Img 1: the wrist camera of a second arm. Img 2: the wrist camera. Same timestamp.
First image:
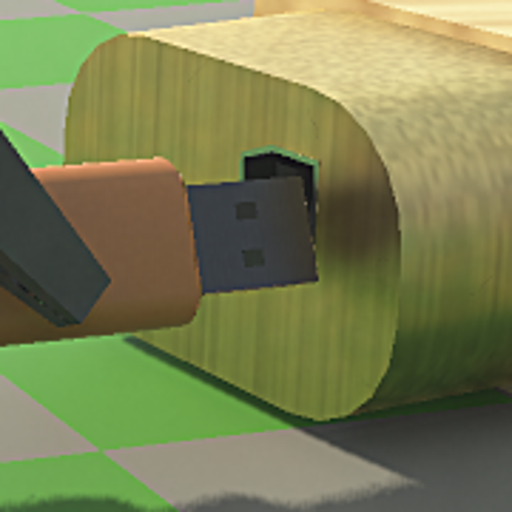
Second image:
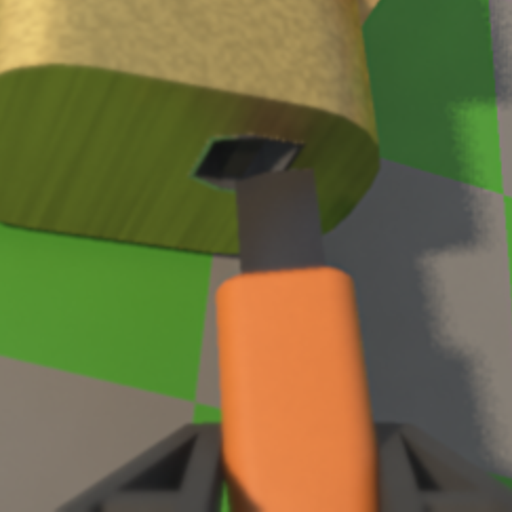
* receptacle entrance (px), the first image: (276, 206)
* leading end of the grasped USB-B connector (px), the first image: (281, 234)
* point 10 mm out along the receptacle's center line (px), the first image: (168, 223)
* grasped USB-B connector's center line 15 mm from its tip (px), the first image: (114, 249)
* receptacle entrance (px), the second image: (243, 164)
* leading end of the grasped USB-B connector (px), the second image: (274, 195)
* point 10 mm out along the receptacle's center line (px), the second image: (248, 257)
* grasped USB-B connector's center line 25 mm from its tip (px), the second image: (298, 449)
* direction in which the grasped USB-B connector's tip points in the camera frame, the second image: [-0.09, -0.71, 0.70]
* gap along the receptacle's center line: 2 mm
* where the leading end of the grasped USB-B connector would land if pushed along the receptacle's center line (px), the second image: (273, 175)
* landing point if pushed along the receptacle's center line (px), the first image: (305, 230)
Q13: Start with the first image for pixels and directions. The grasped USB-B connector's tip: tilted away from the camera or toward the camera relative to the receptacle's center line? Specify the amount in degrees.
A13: away, 1 degree
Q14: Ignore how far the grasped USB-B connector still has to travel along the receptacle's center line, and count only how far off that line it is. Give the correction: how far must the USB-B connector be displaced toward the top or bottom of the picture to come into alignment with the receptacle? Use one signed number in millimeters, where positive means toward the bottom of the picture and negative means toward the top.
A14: -2 mm
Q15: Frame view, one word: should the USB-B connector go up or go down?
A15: up
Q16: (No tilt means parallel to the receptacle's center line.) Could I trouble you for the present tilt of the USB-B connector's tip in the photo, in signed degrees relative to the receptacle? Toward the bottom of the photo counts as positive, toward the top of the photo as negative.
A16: +3°
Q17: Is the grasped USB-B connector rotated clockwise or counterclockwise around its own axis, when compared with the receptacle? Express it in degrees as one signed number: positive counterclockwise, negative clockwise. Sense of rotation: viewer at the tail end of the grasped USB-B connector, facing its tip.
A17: 22
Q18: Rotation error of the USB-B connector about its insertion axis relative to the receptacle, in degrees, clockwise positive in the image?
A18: -22
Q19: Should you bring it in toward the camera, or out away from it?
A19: Out away from it
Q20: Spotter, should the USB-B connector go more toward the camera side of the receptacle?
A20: No
